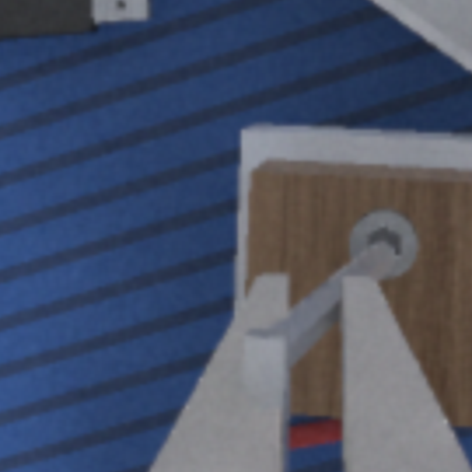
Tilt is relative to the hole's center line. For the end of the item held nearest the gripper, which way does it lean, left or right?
left

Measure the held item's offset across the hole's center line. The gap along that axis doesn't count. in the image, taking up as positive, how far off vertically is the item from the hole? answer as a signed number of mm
-1.4 mm
